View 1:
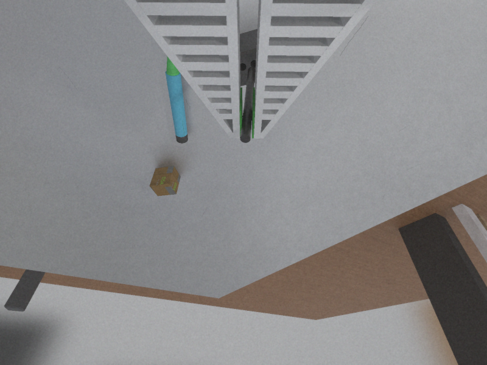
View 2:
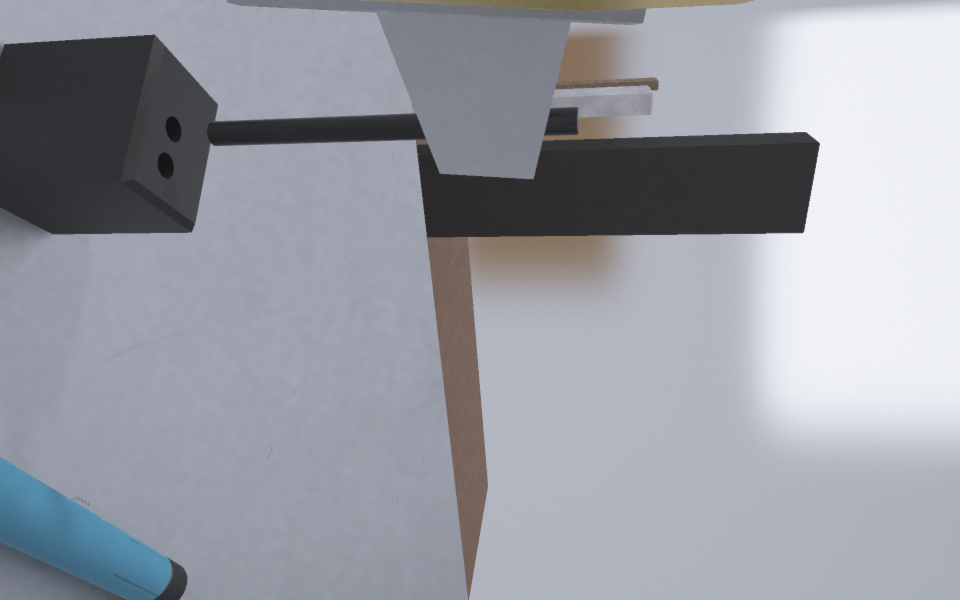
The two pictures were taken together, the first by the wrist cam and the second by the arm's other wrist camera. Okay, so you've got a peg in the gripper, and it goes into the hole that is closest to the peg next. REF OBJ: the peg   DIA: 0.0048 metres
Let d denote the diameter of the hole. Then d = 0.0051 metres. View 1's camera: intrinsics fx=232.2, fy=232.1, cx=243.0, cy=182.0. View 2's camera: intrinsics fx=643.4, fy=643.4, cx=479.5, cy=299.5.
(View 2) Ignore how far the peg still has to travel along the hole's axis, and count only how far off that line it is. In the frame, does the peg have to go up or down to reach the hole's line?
It has to go up in the frame.
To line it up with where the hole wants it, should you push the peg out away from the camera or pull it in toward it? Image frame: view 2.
Push out
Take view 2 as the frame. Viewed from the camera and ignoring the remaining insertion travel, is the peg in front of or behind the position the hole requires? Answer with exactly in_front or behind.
in_front
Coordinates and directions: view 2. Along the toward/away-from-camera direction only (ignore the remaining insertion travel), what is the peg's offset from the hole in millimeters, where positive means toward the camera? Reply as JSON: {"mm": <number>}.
{"mm": 1.3}
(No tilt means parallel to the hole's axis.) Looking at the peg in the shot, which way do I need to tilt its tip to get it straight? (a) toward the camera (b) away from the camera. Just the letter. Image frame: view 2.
a
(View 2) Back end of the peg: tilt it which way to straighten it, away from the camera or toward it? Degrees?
Away from the camera, 3°
